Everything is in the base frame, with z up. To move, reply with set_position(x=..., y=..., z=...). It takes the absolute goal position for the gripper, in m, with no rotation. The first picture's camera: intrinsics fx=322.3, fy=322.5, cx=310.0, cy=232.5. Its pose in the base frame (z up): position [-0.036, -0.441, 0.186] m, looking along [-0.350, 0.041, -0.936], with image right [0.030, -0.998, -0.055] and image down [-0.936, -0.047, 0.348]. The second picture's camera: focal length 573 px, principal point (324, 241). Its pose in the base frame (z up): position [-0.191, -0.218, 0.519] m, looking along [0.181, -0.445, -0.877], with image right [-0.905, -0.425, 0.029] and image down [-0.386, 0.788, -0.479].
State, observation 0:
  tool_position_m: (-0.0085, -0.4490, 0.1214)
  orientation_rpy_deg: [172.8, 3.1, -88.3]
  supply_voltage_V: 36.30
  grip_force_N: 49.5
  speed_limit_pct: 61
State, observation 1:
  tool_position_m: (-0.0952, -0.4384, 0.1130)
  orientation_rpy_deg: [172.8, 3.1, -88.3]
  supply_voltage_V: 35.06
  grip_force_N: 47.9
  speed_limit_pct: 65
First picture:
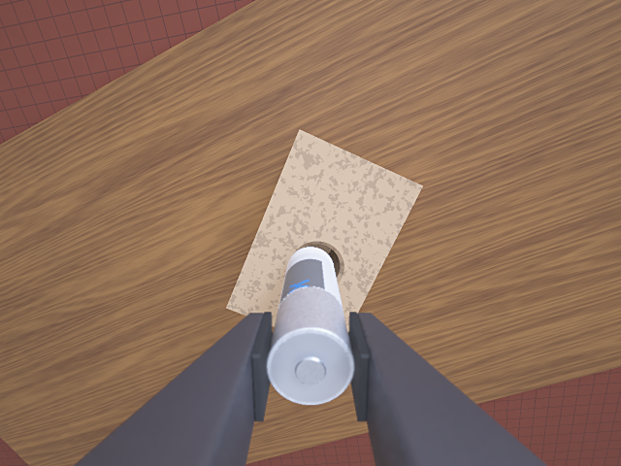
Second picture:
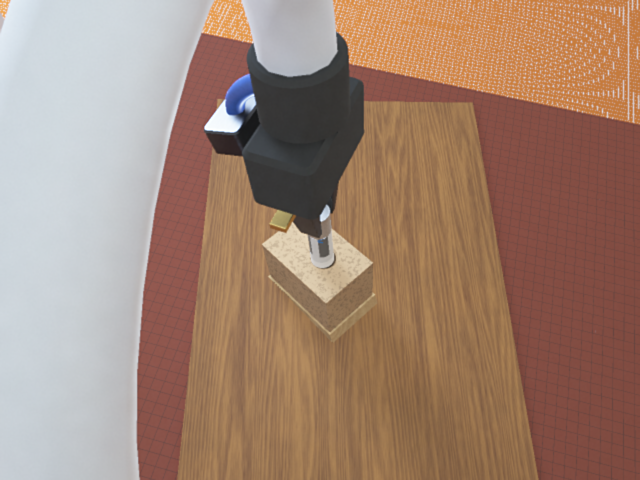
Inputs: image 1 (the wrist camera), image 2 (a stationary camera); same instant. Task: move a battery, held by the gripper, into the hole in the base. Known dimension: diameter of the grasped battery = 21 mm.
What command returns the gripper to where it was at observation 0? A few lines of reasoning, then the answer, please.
Now at (-0.0952, -0.4384, 0.1130)
Move by (0.0867, -0.0106, 0.0084)
x: -0.0952 + 0.0867 = -0.0085
y: -0.4384 - 0.0106 = -0.4490
z: 0.1130 + 0.0084 = 0.1214
Answer: set_position(x=-0.0085, y=-0.4490, z=0.1214)

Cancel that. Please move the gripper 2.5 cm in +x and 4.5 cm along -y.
set_position(x=-0.0702, y=-0.4834, z=0.1130)

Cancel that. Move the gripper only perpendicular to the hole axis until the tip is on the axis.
set_position(x=-0.0954, y=-0.4413, z=0.1129)
